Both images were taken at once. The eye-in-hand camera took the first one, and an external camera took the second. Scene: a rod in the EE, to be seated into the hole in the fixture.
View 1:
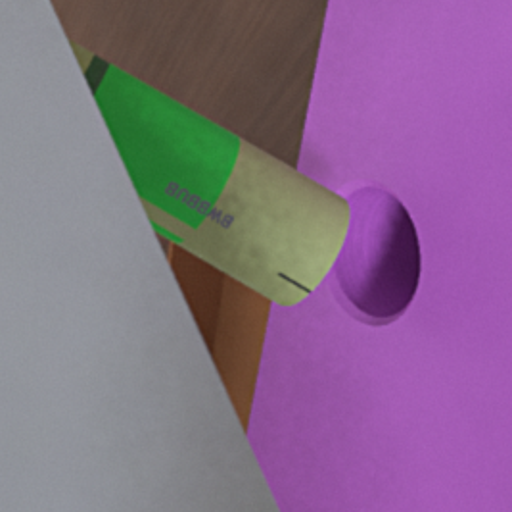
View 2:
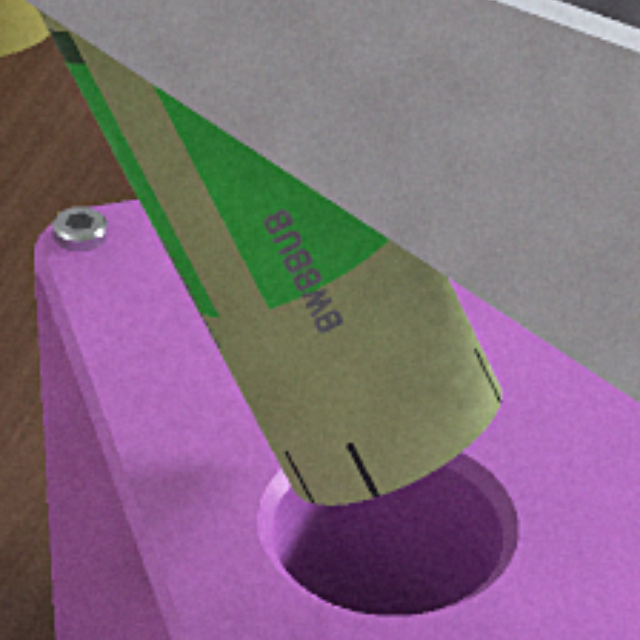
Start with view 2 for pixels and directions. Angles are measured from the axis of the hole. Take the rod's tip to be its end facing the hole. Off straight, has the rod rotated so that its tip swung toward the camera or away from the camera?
Toward the camera

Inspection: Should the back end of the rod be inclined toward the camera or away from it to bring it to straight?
The back end should be inclined 15° toward the camera.

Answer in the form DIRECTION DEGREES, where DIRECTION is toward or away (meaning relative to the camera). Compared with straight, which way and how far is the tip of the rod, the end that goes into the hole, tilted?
toward 15

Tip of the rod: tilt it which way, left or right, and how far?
28° to the left

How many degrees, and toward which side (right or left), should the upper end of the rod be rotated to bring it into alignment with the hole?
28° to the right

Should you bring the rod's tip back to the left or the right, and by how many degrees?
The left, 28°
